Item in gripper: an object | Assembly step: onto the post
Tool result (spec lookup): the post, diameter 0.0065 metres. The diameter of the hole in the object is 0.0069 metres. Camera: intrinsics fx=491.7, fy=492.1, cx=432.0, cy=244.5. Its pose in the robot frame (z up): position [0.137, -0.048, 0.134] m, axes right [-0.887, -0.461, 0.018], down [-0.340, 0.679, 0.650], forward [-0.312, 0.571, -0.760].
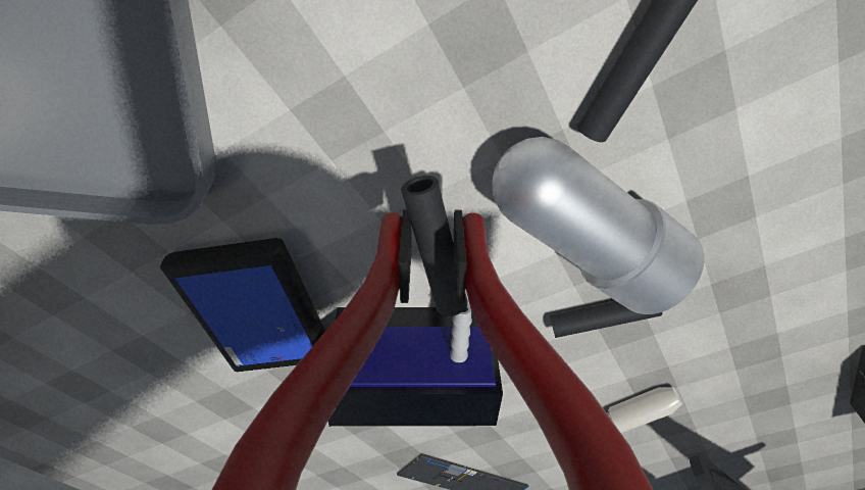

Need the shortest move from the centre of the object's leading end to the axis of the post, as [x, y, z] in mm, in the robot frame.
[-4.3, -2.1, -10.1]

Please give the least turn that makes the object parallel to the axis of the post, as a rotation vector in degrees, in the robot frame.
[-4, -2, -14]

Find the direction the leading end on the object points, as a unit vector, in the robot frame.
[-0.64, 0.76, 0.08]

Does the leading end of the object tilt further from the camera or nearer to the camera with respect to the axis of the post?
nearer

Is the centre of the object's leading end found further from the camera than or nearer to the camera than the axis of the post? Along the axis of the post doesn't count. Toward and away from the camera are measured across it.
nearer

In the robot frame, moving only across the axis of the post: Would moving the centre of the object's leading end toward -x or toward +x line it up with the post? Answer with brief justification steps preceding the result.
Move to the right ≈ 3.5 mm, along [-0.89, -0.44, 0.12]
Move further from the camera ≈ 10.6 mm, along [-0.11, -0.05, -0.99]
x: 3.5 × -0.89 + 10.6 × -0.11 = -4.3 mm
=> -x

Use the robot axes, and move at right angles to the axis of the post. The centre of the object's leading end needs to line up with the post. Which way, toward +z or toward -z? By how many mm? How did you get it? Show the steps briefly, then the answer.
Move to the right ≈ 3.5 mm, along [-0.89, -0.44, 0.12]
Move further from the camera ≈ 10.6 mm, along [-0.11, -0.05, -0.99]
z: 3.5 × 0.12 + 10.6 × -0.99 = -10.1 mm
=> -z, 10.1 mm
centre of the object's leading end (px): (452, 305)
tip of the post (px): (463, 308)
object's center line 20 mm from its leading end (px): (437, 253)
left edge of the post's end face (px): (455, 308)
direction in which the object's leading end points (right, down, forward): [0.22, 0.79, 0.58]
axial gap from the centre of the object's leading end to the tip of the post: 12.6 mm
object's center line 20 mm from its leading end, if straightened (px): (456, 255)
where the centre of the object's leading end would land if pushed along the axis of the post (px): (450, 332)
